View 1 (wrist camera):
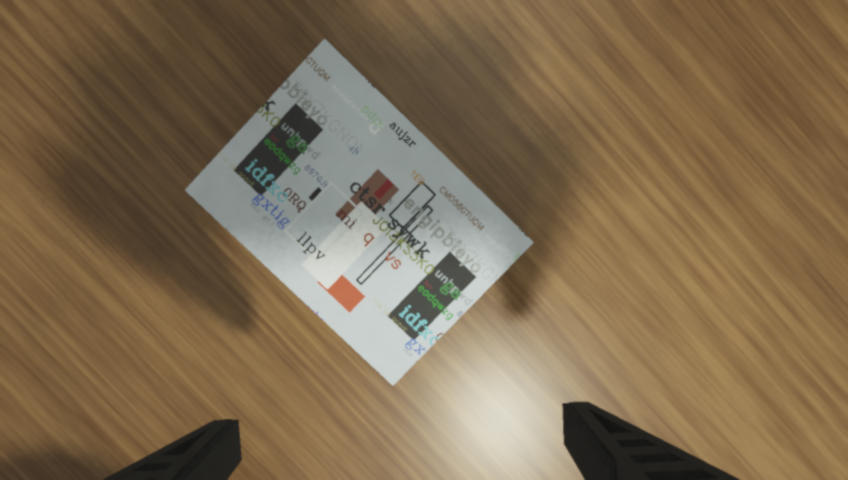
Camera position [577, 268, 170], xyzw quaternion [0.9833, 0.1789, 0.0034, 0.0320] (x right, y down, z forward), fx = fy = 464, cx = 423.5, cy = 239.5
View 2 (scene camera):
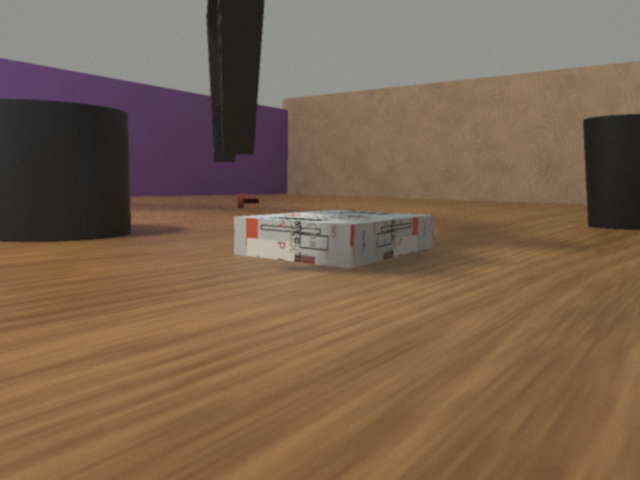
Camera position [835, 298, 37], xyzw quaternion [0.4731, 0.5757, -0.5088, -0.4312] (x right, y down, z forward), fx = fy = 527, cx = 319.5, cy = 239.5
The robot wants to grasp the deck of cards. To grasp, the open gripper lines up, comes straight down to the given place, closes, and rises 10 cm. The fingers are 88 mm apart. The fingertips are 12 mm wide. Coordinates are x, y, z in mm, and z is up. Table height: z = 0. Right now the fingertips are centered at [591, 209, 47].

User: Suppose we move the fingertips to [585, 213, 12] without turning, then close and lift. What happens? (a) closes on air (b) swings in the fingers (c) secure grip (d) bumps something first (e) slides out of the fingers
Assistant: e
